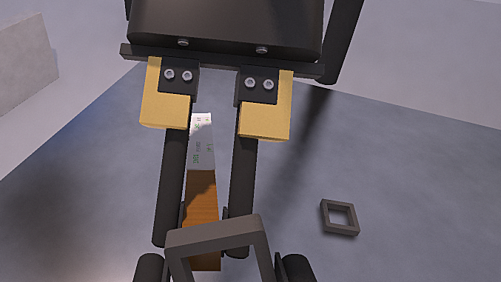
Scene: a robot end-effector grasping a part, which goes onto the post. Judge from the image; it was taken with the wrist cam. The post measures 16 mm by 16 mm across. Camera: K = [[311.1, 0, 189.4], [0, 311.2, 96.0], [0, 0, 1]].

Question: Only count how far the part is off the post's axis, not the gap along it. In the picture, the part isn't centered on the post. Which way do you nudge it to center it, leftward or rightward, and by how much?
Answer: Leftward, 9 mm
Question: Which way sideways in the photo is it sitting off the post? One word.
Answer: right
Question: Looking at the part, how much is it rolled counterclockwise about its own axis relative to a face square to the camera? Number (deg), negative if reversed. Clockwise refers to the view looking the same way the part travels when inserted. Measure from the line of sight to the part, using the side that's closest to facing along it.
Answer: 9
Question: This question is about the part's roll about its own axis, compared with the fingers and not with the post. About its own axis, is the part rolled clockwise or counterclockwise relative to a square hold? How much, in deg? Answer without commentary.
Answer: Counterclockwise, 13°
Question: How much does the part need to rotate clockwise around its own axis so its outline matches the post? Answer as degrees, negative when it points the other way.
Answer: 13
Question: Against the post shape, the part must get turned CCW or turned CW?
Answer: CW
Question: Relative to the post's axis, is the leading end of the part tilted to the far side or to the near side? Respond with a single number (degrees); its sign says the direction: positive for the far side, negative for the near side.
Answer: 0
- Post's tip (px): (201, 255)
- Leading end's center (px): (222, 260)
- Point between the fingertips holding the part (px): (222, 261)
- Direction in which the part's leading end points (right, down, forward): [0.04, -0.25, 0.97]
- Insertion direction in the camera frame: [0.03, -0.26, 0.97]
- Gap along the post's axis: 3 mm
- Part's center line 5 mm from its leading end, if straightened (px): (223, 270)
